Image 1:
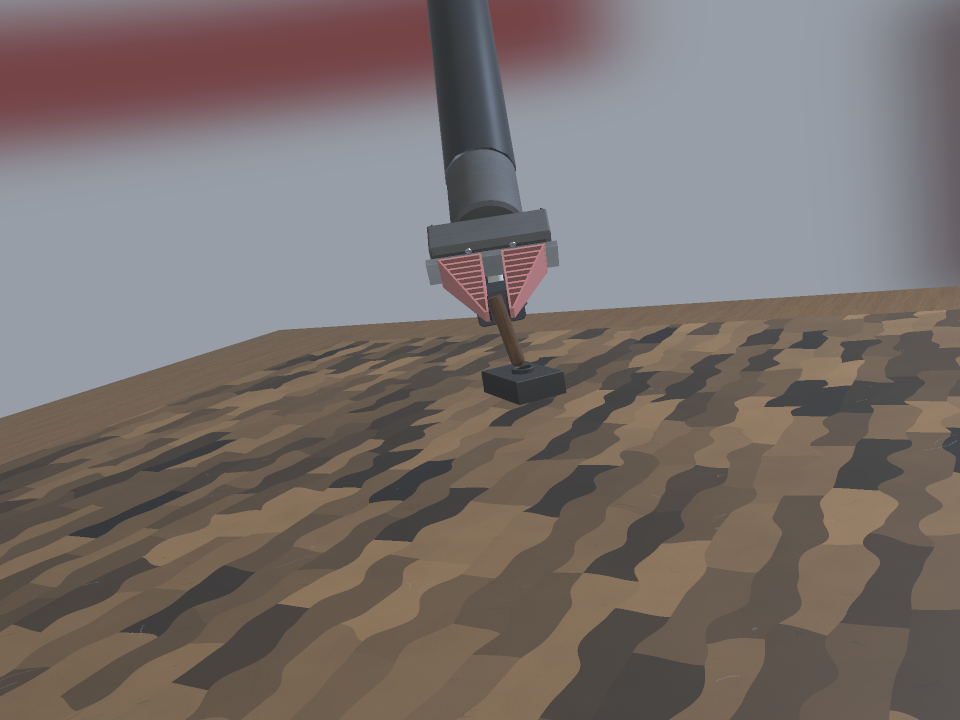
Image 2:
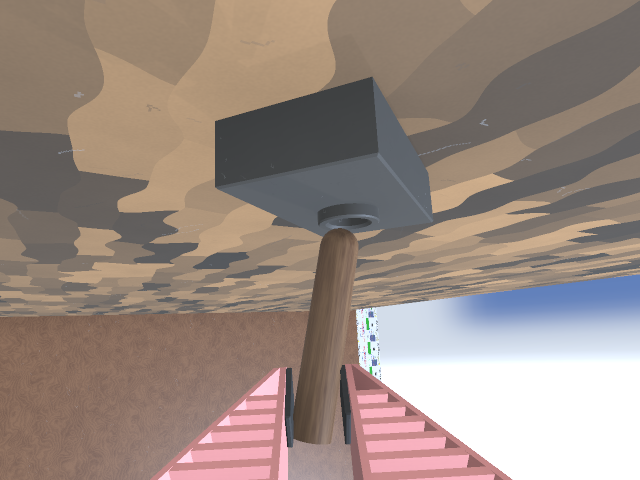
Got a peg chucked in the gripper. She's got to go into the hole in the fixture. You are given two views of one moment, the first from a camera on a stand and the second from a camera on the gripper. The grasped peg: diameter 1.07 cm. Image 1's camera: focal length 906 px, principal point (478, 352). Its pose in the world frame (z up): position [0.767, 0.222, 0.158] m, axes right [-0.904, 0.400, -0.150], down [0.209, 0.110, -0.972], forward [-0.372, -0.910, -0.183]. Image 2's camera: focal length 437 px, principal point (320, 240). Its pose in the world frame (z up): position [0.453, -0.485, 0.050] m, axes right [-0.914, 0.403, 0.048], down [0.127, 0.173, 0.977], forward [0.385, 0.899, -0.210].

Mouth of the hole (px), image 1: (522, 367)
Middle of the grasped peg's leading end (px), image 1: (519, 365)
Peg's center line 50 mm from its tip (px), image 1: (496, 302)
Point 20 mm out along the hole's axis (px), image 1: (518, 340)
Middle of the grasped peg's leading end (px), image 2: (342, 229)
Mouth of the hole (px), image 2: (348, 224)
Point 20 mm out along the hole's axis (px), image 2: (353, 296)
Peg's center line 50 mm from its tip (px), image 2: (313, 418)
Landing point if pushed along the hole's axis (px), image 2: (341, 224)
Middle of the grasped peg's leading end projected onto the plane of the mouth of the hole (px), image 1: (520, 367)
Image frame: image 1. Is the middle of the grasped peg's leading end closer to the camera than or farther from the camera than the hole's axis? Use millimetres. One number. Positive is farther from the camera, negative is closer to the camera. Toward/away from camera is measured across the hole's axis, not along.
0
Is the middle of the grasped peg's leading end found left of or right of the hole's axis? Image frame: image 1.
Left
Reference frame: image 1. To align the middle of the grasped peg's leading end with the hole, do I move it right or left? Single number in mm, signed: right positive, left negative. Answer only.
2
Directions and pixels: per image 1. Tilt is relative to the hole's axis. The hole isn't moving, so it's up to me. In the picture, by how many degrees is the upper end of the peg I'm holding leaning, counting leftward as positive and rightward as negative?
12°
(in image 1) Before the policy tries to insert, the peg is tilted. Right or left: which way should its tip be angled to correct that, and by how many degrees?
Left, 12 degrees
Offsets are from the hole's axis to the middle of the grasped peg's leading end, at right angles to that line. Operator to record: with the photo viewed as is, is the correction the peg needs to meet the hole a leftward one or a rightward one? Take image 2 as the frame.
Rightward
